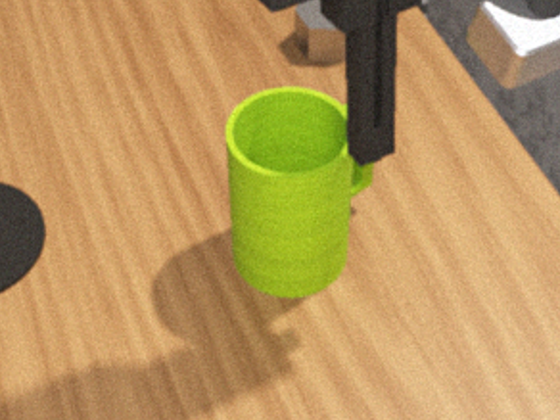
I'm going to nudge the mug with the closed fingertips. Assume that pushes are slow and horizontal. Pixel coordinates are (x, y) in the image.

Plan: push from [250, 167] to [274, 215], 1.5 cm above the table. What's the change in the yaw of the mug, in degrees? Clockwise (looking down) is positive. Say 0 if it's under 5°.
-10
